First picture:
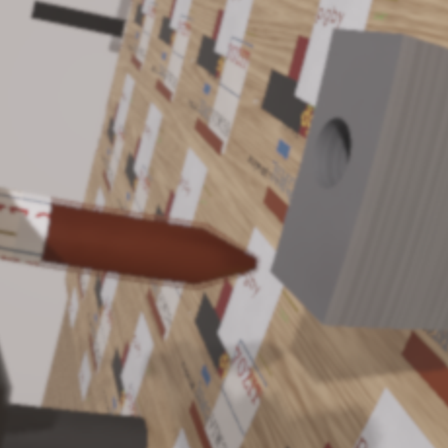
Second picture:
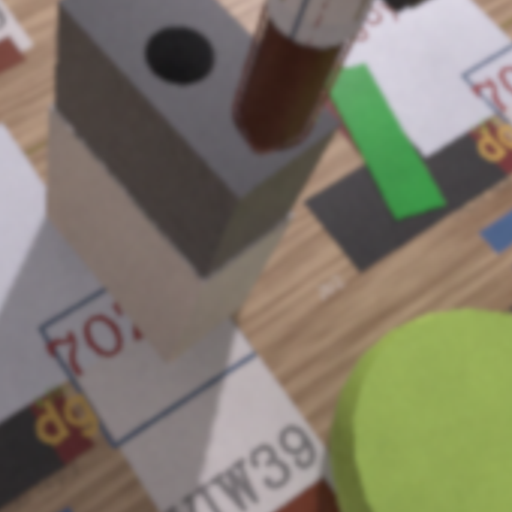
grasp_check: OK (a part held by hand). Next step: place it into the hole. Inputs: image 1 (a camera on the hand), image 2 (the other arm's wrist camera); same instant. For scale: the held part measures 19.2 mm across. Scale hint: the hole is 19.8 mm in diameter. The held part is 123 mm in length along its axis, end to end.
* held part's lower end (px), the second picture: (259, 146)
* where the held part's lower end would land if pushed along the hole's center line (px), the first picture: (285, 267)
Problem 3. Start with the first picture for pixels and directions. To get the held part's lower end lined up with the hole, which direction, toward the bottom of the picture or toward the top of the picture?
up
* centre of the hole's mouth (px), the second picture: (179, 55)
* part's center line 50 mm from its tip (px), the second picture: (303, 36)
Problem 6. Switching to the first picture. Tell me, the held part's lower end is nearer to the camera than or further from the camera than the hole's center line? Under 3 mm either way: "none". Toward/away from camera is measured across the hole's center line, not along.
further
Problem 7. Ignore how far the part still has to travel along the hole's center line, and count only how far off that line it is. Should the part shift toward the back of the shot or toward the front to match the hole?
Toward the front
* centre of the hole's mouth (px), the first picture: (331, 152)
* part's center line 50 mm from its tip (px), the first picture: (85, 238)
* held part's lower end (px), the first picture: (257, 264)
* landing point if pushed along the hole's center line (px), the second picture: (251, 164)
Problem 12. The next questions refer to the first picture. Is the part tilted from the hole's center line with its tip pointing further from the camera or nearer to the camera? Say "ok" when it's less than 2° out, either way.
nearer
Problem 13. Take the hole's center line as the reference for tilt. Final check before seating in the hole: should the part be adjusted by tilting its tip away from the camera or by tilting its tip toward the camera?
It should be adjusted by tilting its tip 3° away from the camera.
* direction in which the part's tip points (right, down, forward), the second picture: [0.00, 0.45, 0.89]
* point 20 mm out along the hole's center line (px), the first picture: (267, 140)
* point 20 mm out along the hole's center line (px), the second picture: (190, 10)
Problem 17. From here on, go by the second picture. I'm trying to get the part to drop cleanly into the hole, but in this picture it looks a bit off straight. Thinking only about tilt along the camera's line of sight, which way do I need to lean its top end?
Away from the camera
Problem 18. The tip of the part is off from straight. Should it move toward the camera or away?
toward
